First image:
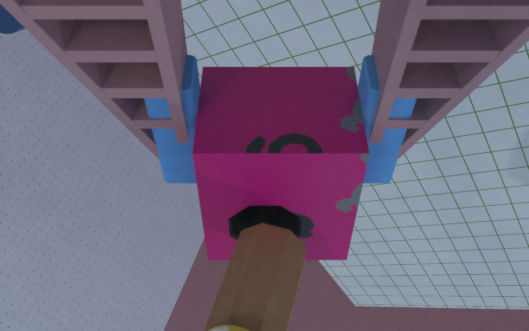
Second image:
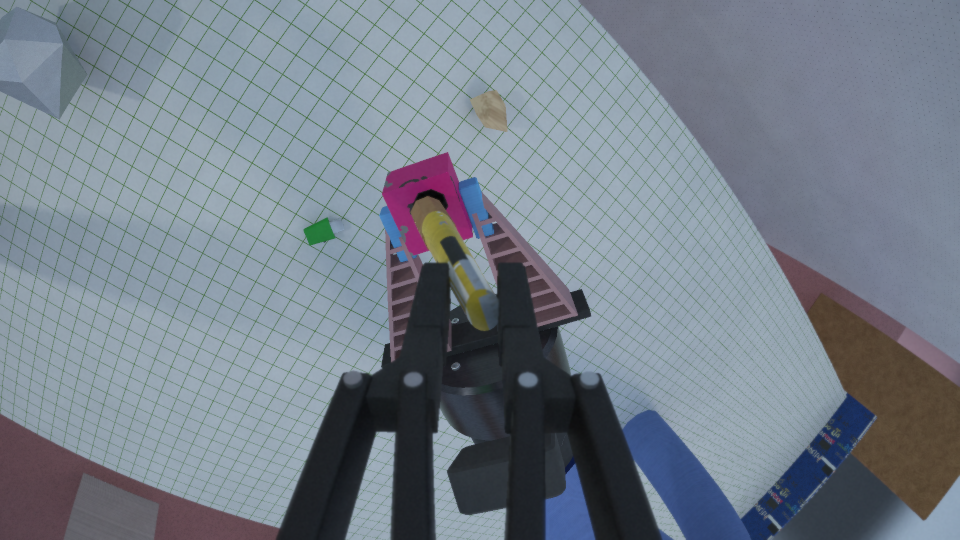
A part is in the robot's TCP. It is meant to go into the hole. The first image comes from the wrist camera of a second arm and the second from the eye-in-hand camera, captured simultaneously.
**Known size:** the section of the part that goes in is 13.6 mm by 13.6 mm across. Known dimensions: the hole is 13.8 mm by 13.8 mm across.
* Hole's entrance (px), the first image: (265, 227)
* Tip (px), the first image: (273, 245)
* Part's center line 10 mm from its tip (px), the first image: (260, 287)
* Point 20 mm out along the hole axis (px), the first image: (265, 318)
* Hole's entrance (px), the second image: (430, 205)
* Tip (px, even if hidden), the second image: (426, 211)
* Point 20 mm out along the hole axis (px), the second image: (429, 227)
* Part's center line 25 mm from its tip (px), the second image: (440, 235)
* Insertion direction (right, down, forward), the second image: [-0.06, -0.58, 0.81]
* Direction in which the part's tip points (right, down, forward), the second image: [-0.32, -0.50, 0.80]
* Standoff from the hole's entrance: 4.4 mm
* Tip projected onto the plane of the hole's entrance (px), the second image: (426, 206)
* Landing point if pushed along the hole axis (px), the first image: (273, 227)
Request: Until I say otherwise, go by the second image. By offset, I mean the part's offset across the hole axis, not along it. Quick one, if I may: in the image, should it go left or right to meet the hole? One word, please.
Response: right
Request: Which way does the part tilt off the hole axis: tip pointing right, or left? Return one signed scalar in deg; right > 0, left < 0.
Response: -14
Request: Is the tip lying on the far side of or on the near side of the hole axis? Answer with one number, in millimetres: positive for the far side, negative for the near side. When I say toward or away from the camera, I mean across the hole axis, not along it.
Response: 0.8
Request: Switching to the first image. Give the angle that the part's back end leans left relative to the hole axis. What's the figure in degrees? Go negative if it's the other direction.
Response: 15
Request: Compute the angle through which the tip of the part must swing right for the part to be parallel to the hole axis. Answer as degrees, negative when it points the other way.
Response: -15
